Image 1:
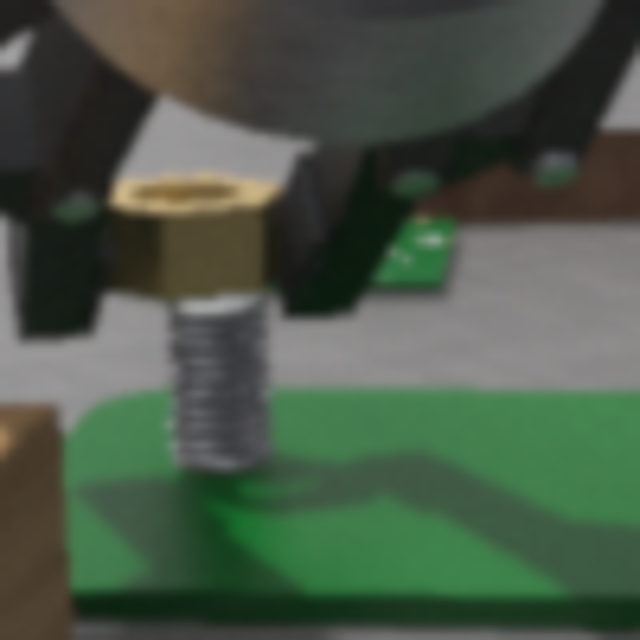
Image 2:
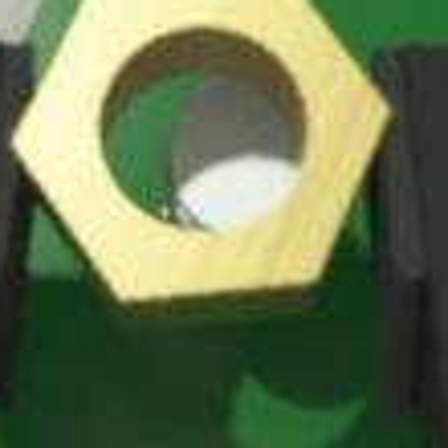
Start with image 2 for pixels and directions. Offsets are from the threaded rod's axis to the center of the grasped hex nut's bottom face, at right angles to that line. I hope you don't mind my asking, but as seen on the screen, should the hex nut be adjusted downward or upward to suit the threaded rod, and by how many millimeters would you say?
Upward, 1.6 mm

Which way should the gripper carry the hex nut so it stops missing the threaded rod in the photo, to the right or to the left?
It should carry it to the right.
